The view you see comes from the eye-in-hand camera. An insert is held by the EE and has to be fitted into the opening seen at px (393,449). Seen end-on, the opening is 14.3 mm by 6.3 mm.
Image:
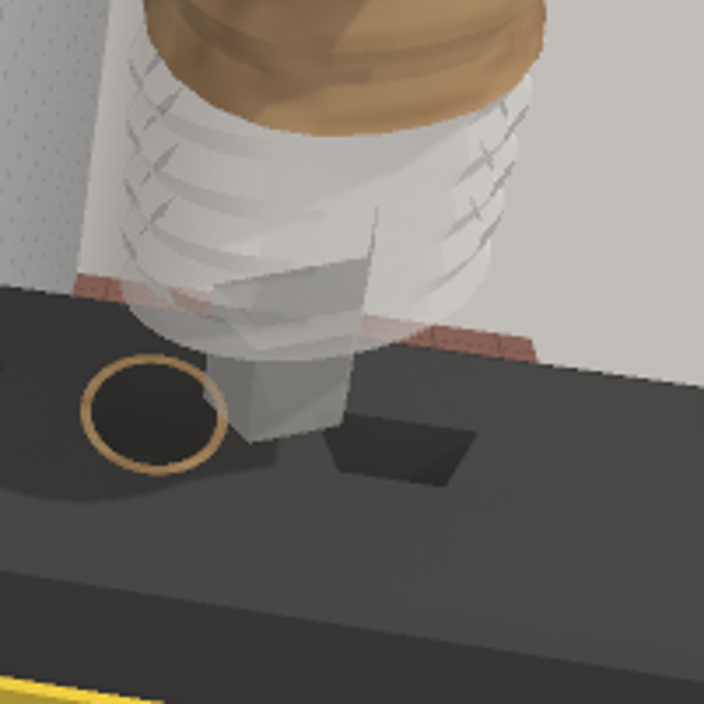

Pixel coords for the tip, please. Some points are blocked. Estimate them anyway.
(284, 412)
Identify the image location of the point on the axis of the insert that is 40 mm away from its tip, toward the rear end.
(338, 35)
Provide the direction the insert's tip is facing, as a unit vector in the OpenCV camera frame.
[0.02, 0.63, 0.77]
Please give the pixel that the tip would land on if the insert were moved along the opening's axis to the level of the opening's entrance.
(271, 467)
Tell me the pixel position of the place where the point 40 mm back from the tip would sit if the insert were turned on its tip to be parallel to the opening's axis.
(366, 45)
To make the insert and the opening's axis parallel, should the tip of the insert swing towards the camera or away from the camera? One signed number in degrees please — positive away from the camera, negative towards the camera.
+0.6
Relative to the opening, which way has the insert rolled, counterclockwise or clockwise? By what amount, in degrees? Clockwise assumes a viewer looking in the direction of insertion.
counterclockwise, 22.1°
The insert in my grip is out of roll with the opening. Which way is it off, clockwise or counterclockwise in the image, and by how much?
Counterclockwise, by 22.1°.
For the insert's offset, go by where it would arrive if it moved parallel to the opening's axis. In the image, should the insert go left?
No
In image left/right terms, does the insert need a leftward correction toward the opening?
No
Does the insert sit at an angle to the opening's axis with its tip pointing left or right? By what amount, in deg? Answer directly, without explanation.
right, 2.7°
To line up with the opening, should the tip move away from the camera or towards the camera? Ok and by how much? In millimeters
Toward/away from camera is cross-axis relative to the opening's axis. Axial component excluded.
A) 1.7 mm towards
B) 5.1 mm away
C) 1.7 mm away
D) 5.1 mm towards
B
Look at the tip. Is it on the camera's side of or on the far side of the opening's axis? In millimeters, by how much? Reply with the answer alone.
camera's side, 5.1 mm
